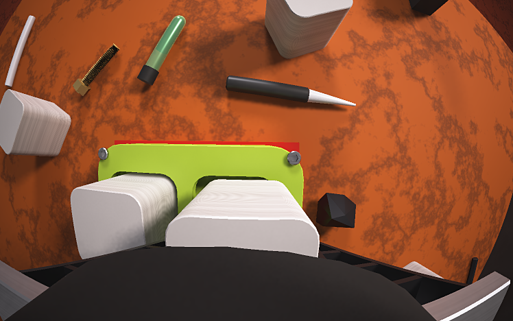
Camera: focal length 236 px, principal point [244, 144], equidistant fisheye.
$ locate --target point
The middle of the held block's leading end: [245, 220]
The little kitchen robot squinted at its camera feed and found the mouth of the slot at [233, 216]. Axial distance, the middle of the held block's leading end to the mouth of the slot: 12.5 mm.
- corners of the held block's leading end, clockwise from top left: [204, 179], [287, 181], [283, 255], [206, 253]
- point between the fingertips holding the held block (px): [243, 255]
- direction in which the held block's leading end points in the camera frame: [0.03, -0.02, 1.00]
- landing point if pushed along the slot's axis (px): [246, 212]
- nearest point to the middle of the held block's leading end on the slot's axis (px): [231, 225]
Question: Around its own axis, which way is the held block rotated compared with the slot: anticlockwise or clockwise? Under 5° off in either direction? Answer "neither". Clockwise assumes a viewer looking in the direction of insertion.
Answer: neither
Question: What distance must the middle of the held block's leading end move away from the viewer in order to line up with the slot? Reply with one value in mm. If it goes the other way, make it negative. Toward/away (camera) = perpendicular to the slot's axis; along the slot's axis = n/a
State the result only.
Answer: 3.7
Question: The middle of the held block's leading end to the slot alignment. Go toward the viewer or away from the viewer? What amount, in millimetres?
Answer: away, 3.7 mm
